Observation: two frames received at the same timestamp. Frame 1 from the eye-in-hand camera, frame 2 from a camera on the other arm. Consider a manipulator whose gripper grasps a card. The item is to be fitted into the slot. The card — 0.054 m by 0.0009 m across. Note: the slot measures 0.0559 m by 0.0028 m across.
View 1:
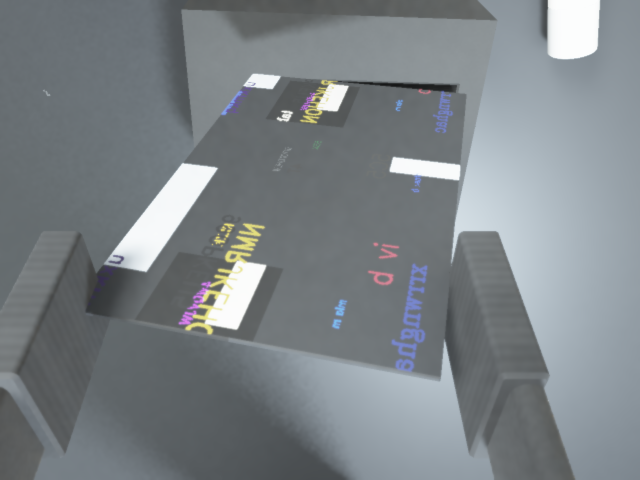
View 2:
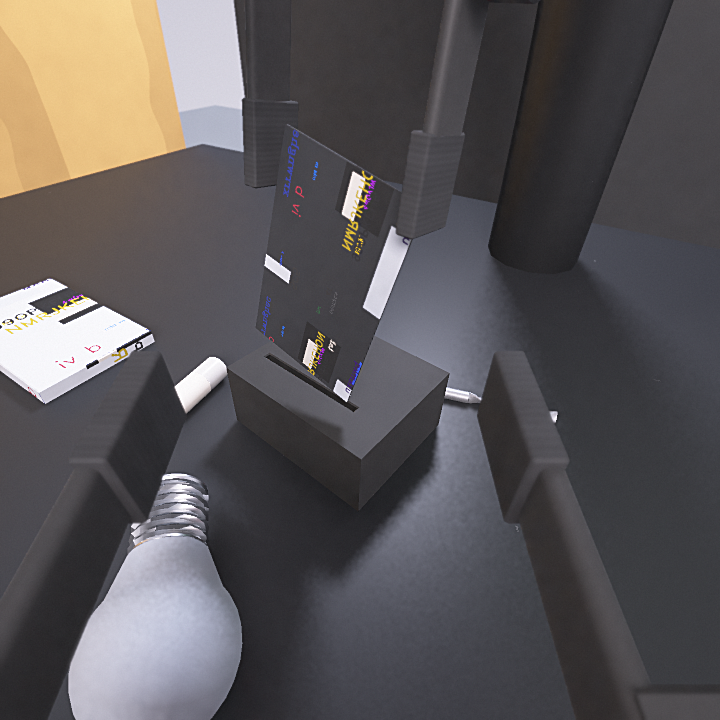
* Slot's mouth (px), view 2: (308, 380)
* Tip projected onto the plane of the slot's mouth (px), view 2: (301, 388)
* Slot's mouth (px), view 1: (356, 87)
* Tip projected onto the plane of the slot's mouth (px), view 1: (352, 65)
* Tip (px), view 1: (356, 84)
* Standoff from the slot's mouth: 14.5 mm
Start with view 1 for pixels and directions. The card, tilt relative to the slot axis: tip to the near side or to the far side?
Near side
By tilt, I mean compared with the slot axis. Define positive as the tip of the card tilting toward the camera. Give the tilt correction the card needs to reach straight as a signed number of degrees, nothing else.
-2
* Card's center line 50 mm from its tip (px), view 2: (325, 265)
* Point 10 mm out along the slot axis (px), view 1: (358, 100)
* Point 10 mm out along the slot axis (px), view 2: (307, 363)
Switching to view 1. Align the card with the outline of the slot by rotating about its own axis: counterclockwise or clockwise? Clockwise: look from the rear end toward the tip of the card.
Clockwise
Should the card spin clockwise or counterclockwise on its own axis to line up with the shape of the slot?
Clockwise
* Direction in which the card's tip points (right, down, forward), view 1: [0.24, -0.62, 0.75]
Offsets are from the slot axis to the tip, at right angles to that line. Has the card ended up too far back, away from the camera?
No
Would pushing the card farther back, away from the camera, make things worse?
No
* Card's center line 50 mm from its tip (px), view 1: (307, 197)
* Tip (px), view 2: (299, 363)
